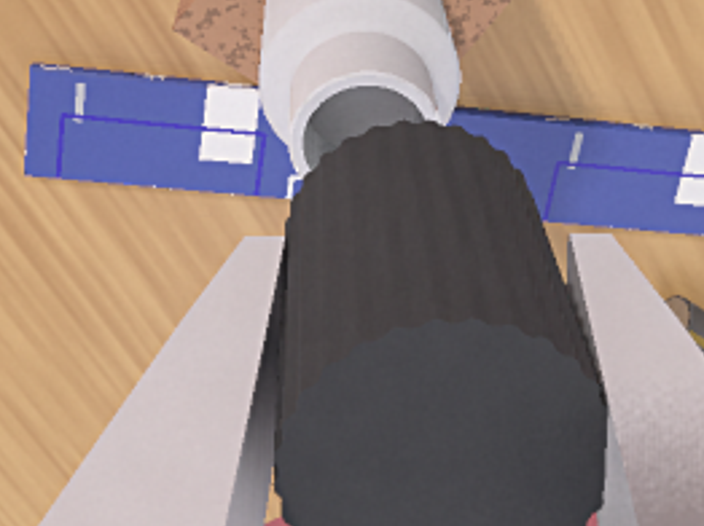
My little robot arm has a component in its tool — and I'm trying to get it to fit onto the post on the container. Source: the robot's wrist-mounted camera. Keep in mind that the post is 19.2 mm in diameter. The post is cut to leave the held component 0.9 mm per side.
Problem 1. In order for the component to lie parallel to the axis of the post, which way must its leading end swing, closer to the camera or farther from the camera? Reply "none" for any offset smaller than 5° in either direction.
none

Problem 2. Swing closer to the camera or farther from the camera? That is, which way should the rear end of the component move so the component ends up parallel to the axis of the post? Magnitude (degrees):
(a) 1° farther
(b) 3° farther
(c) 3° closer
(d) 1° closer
b

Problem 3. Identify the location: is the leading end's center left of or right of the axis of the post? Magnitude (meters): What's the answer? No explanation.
right, 0.0039 m

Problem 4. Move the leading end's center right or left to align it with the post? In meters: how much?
left, 0.0039 m

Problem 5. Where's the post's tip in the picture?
(366, 142)

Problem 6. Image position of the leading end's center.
(412, 234)

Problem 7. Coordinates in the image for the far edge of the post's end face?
(374, 207)

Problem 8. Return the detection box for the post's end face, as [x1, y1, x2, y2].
[288, 72, 442, 208]

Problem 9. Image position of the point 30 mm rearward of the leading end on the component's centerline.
(444, 449)

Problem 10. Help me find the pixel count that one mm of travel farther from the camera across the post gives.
7.1

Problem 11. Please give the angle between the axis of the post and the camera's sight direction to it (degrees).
31°

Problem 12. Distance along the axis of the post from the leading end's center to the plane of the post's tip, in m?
0.0213 m

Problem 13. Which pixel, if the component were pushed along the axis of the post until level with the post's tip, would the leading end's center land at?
(396, 130)
